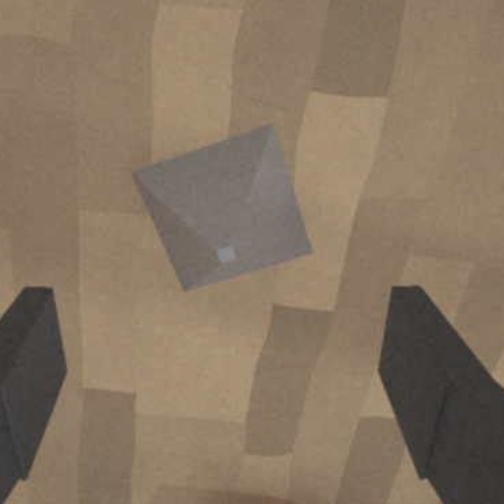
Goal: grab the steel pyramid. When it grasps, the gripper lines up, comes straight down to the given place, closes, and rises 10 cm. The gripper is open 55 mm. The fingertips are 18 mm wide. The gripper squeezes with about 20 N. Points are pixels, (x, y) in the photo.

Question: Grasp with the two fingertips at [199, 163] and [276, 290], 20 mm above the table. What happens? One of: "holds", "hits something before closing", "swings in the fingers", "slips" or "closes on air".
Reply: slips
